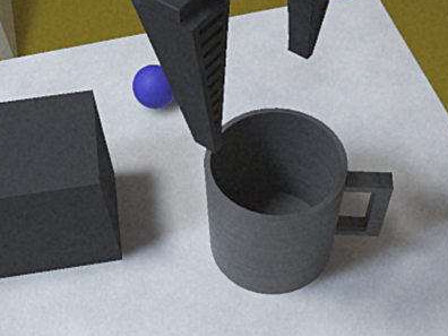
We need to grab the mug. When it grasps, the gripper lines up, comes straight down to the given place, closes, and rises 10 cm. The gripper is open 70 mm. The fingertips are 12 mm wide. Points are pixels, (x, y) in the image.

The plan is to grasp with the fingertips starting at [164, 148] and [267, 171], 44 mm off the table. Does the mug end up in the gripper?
Yes
